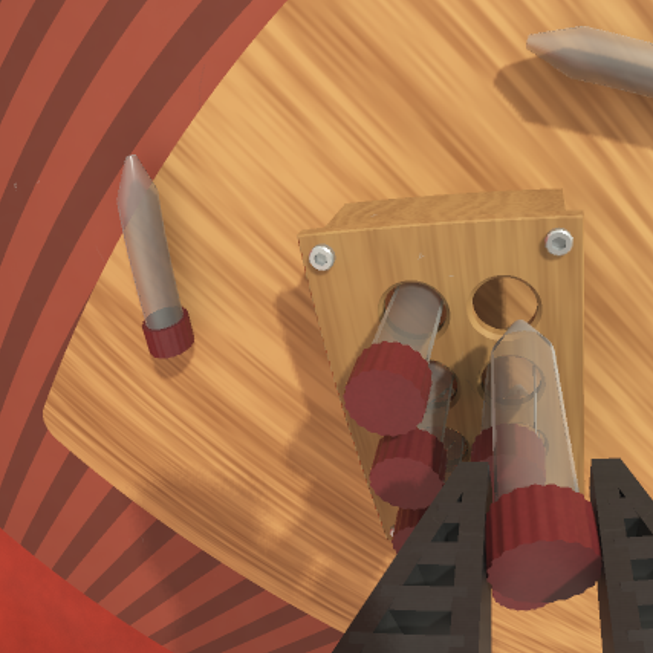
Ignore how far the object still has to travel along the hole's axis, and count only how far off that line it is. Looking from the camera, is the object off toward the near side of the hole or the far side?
Near side
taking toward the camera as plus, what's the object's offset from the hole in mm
+2.5 mm
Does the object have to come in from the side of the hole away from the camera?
No
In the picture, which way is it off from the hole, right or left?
right
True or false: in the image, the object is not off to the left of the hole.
True
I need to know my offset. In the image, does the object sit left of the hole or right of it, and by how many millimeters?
Right of it, 3.6 mm
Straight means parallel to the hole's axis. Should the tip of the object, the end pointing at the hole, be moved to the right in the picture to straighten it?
Yes
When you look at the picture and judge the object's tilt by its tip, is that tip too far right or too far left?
The tip is too far left.
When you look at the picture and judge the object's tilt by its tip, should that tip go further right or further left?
The tip should go further right.
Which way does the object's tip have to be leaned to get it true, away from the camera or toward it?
Away
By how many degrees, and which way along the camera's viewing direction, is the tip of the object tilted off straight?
2.1° toward the camera
